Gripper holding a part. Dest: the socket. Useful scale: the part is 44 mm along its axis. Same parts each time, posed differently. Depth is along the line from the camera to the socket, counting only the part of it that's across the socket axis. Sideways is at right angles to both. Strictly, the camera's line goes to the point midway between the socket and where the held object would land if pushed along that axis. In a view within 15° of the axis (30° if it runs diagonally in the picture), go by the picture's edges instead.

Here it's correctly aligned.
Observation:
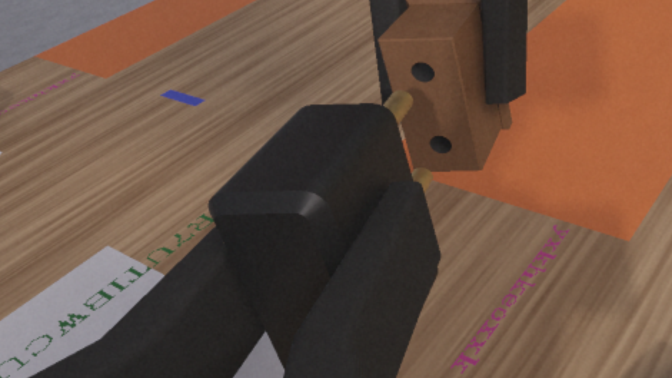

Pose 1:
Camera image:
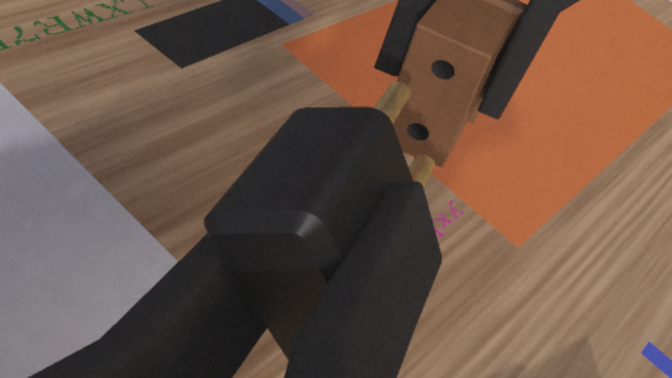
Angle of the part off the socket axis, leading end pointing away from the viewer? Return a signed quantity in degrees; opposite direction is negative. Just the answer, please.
-1

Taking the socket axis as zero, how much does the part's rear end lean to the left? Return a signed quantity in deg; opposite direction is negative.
-2

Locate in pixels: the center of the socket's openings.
x=430, y=101

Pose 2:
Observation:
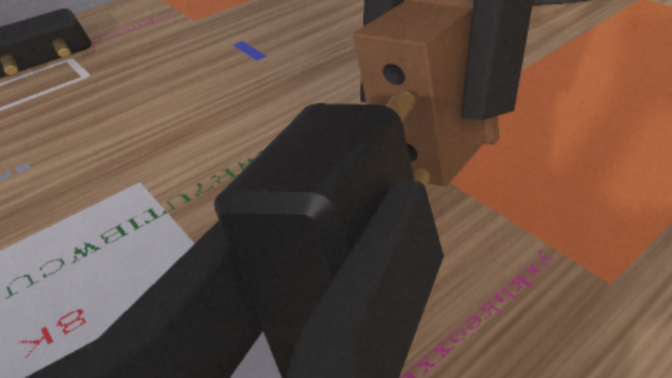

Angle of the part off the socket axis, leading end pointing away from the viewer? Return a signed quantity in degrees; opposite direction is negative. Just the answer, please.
7

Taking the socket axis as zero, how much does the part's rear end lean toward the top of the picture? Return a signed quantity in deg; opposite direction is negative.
-9

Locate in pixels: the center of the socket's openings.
x=400, y=114

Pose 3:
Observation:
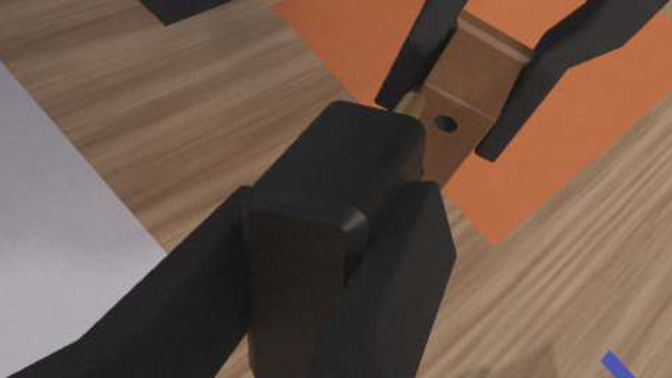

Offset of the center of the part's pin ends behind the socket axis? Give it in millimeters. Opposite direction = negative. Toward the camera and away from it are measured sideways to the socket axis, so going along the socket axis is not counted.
-3.9

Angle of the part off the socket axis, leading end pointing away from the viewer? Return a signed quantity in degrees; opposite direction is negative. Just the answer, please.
12

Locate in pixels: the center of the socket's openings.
x=428, y=147

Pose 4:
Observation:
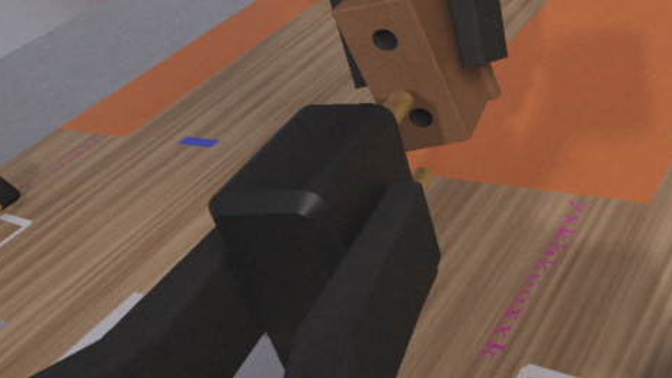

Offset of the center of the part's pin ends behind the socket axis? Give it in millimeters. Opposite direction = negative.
7.2

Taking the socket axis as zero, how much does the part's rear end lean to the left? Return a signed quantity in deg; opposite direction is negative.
2

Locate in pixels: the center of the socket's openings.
x=403, y=80

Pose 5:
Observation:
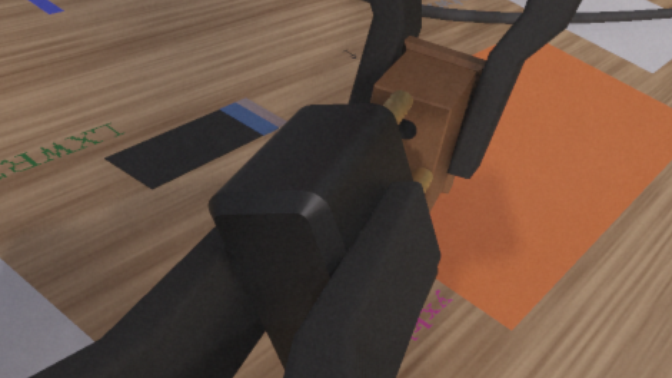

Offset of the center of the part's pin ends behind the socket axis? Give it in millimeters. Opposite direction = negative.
-9.4

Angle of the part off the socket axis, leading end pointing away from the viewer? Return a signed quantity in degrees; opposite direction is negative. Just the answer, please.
-5

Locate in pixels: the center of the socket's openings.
x=395, y=166

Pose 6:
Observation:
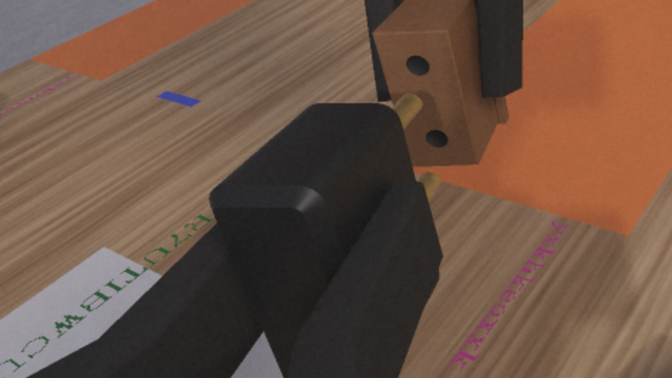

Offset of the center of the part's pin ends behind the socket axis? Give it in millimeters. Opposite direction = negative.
0.9

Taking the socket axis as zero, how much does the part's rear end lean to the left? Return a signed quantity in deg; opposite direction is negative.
4

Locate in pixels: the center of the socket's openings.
x=427, y=103

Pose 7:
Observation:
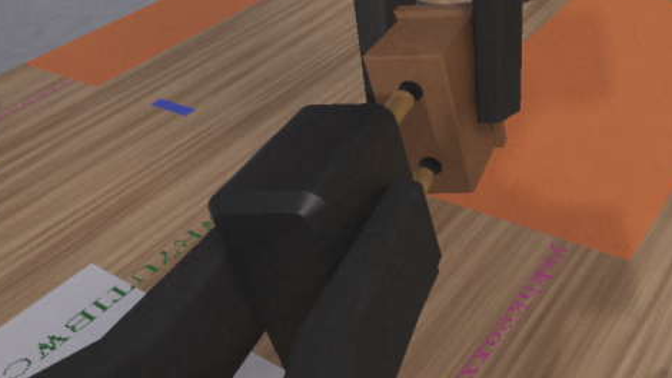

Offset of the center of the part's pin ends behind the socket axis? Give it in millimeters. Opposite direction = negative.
0.1

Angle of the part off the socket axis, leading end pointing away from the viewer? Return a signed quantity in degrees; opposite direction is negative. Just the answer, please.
0

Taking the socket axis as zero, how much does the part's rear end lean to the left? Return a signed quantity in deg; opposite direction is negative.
0

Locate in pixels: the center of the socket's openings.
x=420, y=129
